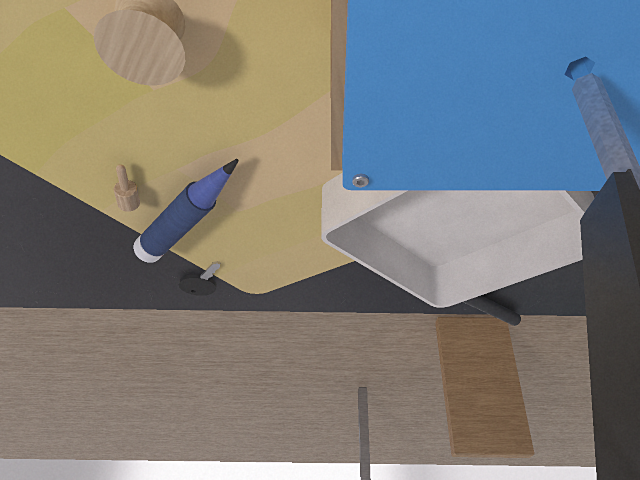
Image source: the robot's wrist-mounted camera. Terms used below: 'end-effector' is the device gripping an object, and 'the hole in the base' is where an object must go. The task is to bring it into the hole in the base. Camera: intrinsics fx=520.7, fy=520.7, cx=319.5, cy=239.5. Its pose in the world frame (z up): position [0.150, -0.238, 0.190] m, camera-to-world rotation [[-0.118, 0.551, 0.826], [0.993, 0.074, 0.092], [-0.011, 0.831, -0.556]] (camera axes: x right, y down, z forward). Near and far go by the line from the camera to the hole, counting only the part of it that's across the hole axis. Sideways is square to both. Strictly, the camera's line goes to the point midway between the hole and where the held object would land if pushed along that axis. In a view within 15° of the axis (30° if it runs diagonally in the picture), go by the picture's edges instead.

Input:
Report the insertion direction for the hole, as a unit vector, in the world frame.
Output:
[0.00, 0.00, -1.00]

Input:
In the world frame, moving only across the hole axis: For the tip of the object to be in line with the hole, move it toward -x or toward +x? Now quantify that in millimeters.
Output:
0.0 mm

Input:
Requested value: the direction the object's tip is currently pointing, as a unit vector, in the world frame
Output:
[0.00, 0.00, -1.00]

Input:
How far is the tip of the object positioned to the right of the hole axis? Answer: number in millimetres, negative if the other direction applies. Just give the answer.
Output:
0.0

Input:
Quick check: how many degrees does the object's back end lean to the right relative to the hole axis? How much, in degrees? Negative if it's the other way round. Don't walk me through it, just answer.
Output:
0

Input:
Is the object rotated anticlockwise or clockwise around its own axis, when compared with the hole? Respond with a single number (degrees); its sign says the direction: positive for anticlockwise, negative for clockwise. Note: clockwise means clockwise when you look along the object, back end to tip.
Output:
0

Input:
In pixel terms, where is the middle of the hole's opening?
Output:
(579, 68)

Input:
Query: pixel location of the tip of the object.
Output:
(585, 83)

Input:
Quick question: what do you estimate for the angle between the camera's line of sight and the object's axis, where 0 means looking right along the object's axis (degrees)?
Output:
46 deg

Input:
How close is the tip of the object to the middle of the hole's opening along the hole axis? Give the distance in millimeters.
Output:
5.3 mm

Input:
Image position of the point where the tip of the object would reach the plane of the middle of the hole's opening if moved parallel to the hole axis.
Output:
(579, 68)

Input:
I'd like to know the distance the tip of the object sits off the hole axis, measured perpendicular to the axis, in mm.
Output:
0.0 mm

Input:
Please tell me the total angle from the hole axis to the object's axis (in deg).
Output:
0 deg
